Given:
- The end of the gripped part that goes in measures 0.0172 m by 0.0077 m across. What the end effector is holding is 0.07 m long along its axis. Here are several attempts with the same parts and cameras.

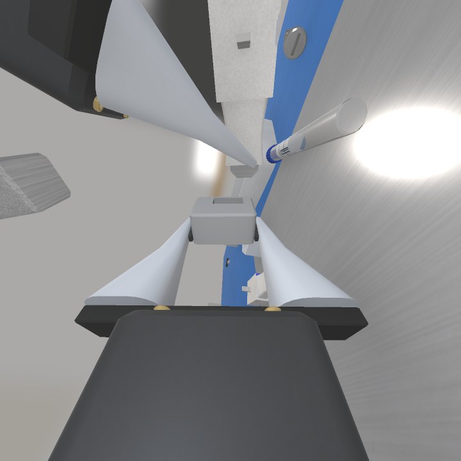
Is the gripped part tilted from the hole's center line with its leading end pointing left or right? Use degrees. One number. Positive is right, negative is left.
+2.8
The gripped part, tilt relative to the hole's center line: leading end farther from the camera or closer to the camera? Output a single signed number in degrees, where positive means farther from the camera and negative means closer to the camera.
+6.4
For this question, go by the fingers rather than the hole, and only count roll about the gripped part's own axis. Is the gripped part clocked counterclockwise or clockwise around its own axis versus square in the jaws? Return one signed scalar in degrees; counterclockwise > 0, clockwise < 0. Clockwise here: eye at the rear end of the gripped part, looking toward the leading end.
-18.9
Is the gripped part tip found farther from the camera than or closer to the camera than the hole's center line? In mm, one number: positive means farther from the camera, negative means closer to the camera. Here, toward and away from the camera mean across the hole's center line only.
+10.2
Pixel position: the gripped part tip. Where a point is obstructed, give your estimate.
(244, 176)

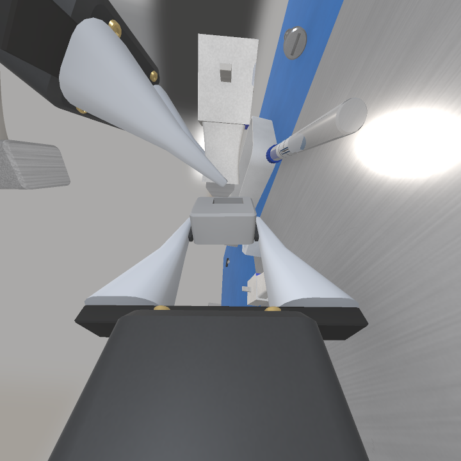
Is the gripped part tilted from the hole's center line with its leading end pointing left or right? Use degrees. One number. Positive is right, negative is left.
-5.3
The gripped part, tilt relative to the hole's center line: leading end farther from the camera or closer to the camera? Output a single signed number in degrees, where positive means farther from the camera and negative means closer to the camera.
-10.2
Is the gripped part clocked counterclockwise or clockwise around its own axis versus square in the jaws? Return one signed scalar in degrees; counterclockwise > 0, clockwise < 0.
0.0
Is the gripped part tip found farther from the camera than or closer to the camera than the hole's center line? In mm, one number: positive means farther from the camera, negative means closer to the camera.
+0.3
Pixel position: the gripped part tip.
(219, 196)

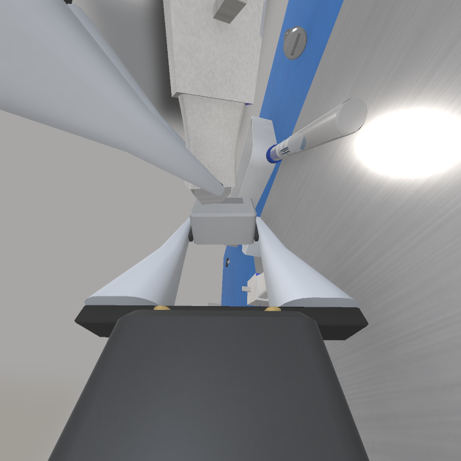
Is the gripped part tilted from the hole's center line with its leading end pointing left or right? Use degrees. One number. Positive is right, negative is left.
-5.0
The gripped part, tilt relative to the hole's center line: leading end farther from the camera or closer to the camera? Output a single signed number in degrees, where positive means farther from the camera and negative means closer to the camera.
+0.5
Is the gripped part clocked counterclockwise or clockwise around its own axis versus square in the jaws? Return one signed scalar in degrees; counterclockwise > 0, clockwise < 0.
+8.9
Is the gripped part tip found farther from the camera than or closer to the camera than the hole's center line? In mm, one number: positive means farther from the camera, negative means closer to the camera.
-23.8
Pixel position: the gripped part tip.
(210, 202)

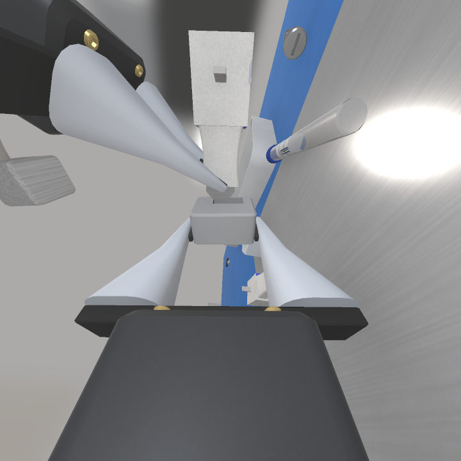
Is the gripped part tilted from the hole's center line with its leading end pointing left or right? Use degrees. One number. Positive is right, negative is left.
-2.5
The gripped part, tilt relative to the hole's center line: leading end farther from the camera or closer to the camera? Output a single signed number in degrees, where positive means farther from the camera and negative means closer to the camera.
-4.4
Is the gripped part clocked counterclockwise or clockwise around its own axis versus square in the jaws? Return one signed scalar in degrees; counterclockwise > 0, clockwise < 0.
-0.1
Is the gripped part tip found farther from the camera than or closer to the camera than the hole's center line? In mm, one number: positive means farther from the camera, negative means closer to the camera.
+0.4
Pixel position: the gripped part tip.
(220, 198)

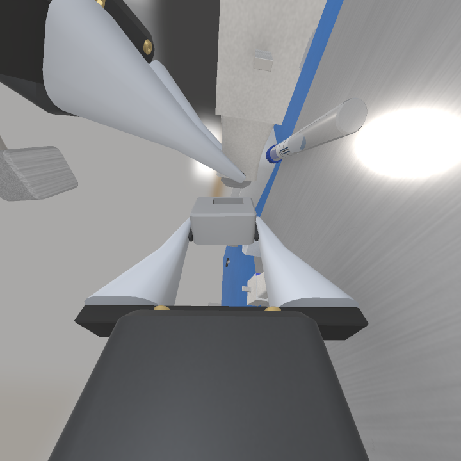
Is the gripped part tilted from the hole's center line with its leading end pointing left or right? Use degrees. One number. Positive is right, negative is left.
-7.6
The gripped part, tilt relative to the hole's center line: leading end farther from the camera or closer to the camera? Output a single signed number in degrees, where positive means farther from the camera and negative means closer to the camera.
+24.8
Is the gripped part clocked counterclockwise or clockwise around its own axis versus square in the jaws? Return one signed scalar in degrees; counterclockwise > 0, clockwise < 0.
-0.5
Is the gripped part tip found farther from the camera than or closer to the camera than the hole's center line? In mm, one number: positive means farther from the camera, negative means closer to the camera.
+1.0
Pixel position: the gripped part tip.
(234, 185)

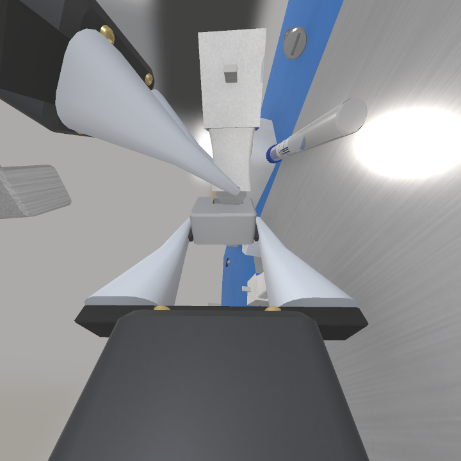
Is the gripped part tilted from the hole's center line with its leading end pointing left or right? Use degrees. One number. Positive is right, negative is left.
-0.2
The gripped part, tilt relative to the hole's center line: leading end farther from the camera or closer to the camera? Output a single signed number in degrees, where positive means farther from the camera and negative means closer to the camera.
-6.8
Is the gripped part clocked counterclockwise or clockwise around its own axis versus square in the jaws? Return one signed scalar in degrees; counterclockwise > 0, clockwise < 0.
-6.3
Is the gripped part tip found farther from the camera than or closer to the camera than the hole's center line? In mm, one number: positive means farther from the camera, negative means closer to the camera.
-6.0
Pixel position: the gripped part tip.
(231, 203)

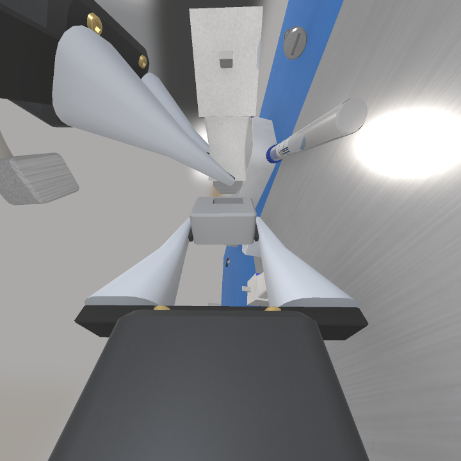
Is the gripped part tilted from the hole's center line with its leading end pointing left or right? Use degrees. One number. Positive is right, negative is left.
0.0
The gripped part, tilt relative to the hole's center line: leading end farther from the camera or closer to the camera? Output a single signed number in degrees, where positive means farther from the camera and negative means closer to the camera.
0.0
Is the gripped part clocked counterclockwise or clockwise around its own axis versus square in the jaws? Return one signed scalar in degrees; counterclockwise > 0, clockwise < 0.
0.0
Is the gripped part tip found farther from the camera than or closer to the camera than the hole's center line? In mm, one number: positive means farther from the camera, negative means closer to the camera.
0.0
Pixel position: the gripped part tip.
(228, 192)

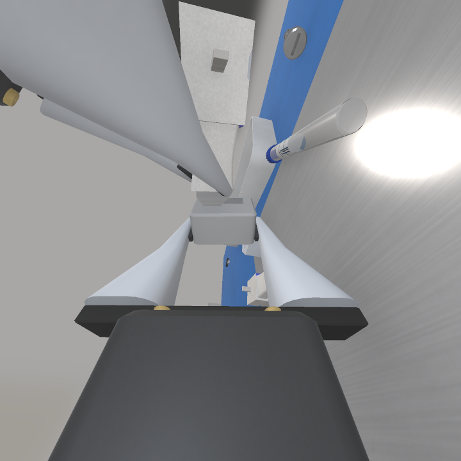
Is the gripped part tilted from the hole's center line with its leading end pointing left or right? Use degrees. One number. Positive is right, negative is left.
-4.9
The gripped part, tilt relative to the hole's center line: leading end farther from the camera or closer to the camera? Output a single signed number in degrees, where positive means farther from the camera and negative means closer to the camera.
-6.5
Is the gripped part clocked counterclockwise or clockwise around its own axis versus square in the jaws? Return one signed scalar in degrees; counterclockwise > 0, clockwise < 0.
-30.2
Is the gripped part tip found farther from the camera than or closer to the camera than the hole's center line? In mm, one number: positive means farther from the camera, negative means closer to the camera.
-12.5
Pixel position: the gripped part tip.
(211, 205)
